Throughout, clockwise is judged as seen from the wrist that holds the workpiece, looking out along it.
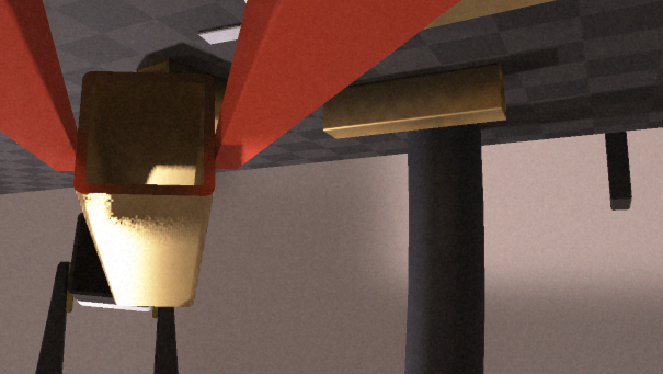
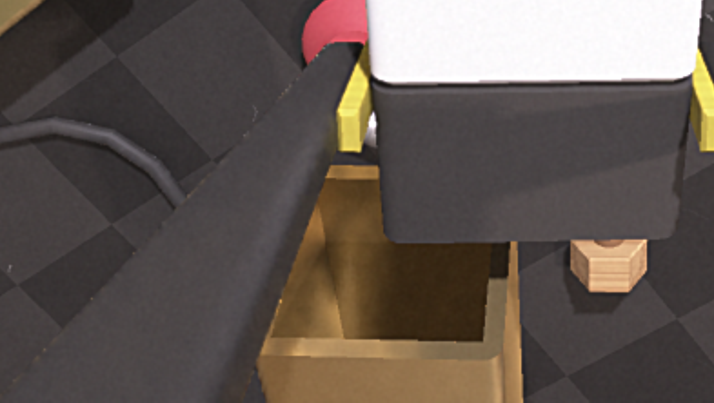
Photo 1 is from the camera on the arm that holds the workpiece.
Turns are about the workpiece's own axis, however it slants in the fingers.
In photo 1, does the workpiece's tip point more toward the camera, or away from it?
Away
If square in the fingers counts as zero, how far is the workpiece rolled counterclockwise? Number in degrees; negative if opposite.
-3
